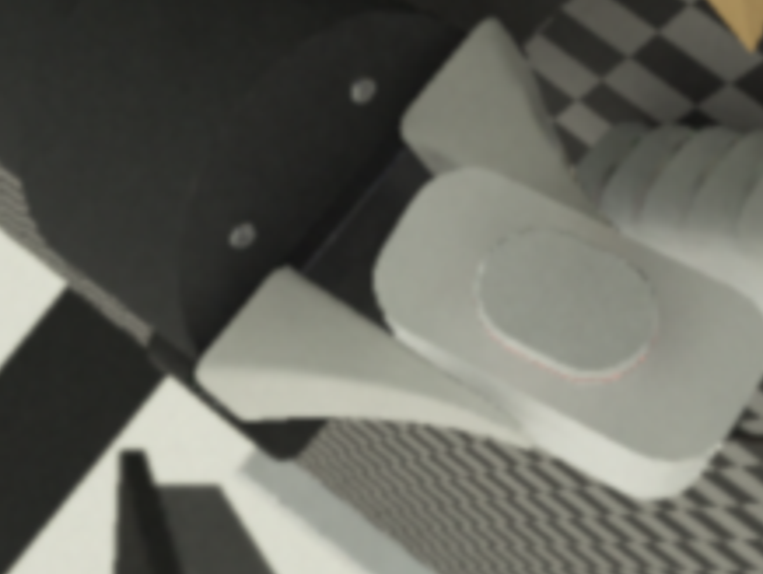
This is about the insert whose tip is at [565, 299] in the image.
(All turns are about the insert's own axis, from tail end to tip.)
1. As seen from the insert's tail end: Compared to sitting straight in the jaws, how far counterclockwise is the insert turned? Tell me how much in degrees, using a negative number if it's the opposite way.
-8
